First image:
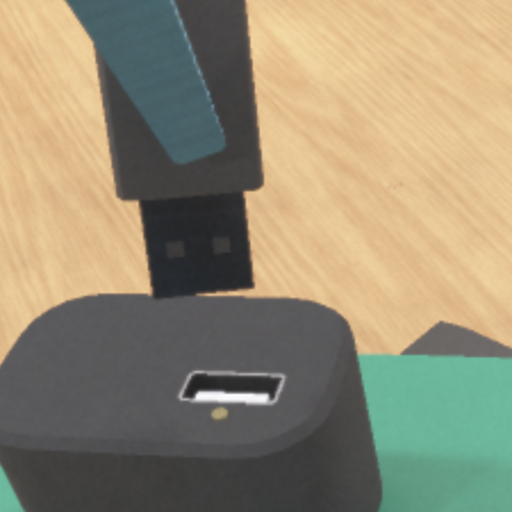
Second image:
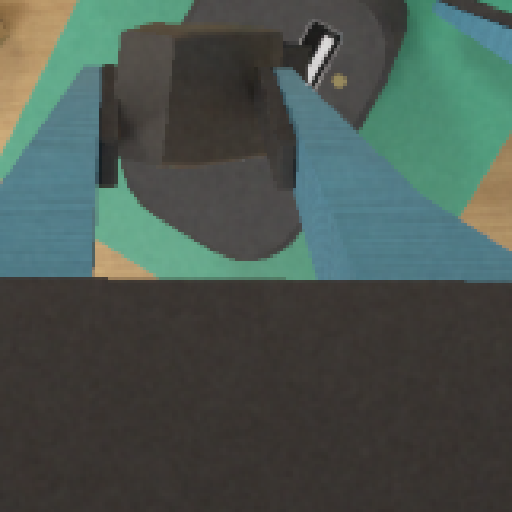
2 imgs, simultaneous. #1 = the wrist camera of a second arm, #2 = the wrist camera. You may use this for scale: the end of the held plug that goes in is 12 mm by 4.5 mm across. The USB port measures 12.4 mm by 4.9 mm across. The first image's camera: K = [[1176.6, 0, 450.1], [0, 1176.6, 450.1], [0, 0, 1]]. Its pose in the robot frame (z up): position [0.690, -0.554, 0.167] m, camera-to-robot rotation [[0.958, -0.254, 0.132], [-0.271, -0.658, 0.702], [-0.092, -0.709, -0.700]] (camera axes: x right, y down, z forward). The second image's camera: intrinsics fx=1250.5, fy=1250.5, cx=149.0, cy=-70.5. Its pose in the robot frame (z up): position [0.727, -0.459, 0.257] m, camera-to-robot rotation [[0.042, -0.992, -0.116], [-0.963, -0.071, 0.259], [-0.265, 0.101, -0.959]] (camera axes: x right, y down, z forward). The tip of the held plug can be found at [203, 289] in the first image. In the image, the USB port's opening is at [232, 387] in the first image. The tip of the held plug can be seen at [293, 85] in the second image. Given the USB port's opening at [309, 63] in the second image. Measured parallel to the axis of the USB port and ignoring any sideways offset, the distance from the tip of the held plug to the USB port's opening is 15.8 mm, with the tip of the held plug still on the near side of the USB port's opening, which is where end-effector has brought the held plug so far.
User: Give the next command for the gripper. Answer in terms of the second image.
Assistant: Tilt the held plug's rear end 18 degrees to the right and 9 degrees toward the bottom of the picture, pivoting on its leading end. Roll it 25 degrees clockwise, as seen from its rear end. Then guide it straight in.
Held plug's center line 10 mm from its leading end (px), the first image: [192, 206]
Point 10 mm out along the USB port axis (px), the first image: [214, 327]
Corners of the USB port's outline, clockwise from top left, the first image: [192, 373], [283, 376], [273, 402], [180, 398]
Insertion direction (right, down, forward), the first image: [0.09, 0.71, 0.70]
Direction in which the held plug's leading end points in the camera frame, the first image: [0.04, 0.91, 0.41]
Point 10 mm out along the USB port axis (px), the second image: [299, 77]
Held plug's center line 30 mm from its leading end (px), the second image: [180, 94]
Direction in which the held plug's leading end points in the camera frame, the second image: [0.55, 0.07, 0.83]
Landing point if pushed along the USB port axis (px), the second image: [309, 62]
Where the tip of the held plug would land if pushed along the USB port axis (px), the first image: [232, 388]
